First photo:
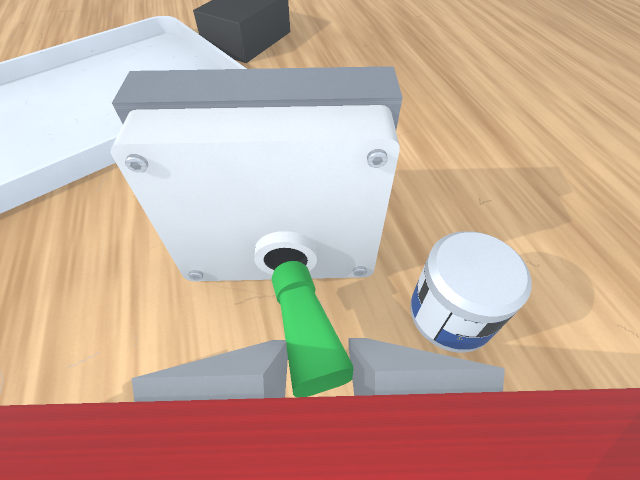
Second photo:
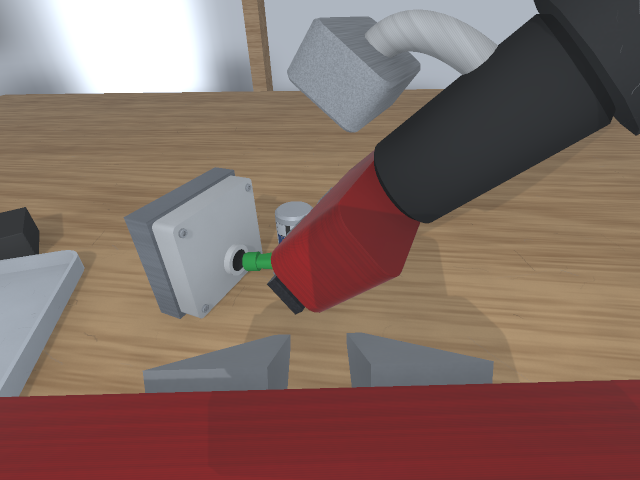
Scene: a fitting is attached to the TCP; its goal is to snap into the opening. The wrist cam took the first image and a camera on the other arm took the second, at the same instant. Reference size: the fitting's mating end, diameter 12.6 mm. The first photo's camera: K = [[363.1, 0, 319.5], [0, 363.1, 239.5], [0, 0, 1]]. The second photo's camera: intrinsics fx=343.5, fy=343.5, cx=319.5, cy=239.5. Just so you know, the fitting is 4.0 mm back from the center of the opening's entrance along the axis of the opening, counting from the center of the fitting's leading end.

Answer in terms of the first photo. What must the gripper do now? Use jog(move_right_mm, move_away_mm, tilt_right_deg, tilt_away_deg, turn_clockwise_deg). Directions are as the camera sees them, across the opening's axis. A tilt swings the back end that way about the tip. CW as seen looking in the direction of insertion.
jog(-1.3, -1.0, -15, 8, 0)
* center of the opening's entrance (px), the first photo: [285, 260]
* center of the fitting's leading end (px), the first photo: [289, 272]
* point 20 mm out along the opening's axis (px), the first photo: [283, 315]
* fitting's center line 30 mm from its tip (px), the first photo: [315, 353]
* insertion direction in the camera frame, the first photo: [-0.02, -0.80, 0.60]
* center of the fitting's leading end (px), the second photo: [245, 261]
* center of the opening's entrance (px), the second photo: [239, 260]
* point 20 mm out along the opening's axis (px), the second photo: [265, 266]
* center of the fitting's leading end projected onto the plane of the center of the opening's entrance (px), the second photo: [240, 260]
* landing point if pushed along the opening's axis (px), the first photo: [289, 262]
